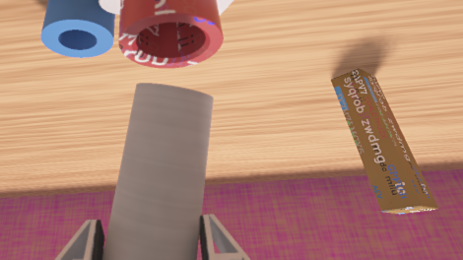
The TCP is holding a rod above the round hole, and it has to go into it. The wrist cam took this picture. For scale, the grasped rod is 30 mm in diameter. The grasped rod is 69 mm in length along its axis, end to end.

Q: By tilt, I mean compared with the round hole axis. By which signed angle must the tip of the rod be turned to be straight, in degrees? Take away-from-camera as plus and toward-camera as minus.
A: +16°
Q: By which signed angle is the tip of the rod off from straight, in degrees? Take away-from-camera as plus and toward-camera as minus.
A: -16°
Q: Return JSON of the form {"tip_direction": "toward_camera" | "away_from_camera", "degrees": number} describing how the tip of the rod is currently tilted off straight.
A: {"tip_direction": "toward_camera", "degrees": 16}
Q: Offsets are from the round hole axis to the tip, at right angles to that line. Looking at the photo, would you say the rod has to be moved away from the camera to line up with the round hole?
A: Yes
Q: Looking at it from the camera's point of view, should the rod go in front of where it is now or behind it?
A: behind
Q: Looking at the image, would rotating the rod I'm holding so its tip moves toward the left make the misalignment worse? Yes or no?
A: No
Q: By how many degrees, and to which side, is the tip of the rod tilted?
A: 13° to the right
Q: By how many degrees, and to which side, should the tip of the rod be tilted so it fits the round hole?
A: 13° to the left
